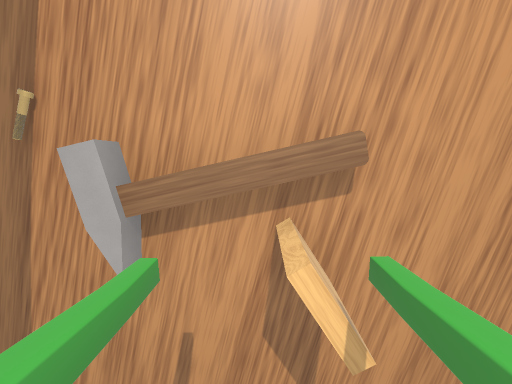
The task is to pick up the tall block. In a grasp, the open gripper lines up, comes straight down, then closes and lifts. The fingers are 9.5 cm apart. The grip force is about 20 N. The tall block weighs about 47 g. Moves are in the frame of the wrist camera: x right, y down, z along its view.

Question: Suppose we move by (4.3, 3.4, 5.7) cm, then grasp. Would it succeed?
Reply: Yes

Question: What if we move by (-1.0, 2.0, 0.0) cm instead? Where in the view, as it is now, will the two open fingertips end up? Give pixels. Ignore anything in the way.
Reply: (137, 314) and (347, 313)

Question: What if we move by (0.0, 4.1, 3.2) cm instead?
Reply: (182, 319) and (341, 319)

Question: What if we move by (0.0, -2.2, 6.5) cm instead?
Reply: (196, 210) and (324, 208)

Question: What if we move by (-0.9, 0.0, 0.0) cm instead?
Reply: (139, 269) and (349, 268)
